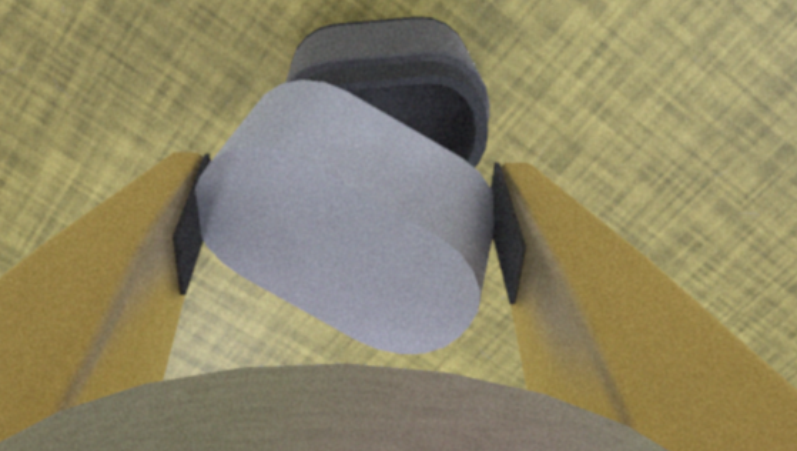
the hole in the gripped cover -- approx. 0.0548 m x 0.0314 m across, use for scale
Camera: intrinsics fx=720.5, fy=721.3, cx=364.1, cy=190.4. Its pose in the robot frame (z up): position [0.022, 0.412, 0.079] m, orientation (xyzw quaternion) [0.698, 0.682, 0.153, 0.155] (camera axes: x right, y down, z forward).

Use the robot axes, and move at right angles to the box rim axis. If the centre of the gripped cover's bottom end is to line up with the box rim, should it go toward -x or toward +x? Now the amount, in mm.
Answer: +x, 4 mm

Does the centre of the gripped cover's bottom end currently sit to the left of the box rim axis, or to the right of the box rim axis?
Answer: left

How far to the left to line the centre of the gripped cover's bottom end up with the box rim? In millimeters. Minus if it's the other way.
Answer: -4

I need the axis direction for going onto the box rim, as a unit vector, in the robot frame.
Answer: [0.00, 0.00, -1.00]

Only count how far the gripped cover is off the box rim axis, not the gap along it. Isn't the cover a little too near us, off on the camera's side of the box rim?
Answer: Yes

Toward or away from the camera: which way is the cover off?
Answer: Toward the camera

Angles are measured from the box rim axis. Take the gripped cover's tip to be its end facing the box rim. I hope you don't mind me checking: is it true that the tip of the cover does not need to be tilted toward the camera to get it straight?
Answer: Yes

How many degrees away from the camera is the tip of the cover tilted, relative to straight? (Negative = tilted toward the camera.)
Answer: -9.9°

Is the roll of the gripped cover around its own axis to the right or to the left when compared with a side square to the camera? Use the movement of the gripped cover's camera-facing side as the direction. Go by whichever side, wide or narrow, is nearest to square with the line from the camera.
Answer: right

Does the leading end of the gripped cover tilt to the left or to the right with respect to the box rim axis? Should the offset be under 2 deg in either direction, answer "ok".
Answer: right

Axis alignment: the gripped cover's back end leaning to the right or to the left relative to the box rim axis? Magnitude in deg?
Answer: left, 15.9 deg

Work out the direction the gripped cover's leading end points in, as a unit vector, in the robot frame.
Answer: [-0.17, 0.27, -0.95]

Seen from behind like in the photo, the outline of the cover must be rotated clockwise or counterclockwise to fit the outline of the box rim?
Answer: counterclockwise

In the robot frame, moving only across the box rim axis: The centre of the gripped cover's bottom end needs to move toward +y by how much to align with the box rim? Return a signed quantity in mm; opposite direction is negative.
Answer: 4

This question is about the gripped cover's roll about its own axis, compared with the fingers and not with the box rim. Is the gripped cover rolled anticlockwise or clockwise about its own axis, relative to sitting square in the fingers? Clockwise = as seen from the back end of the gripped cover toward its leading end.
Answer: clockwise

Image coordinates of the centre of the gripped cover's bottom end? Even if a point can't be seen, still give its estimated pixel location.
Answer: [368, 180]

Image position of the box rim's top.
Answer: [384, 137]

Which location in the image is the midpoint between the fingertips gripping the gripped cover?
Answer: [351, 184]

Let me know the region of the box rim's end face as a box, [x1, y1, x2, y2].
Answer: [281, 75, 488, 194]

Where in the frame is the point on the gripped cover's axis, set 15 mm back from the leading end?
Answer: [349, 222]

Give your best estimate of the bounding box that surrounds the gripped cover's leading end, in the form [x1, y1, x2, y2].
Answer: [246, 80, 497, 269]

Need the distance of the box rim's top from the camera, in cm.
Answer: 19.0 cm

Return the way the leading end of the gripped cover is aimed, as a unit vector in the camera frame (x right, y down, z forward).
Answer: [0.26, -0.57, 0.78]

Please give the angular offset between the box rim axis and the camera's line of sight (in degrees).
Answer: 20.9 deg

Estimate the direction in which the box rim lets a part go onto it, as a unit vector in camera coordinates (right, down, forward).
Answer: [0.00, -0.42, 0.91]

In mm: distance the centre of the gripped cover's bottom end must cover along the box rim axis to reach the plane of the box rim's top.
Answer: 36 mm

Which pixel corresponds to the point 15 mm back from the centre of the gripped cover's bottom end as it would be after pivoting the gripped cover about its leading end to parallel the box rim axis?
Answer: [369, 212]

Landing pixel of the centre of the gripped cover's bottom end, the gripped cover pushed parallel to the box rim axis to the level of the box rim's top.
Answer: [367, 123]
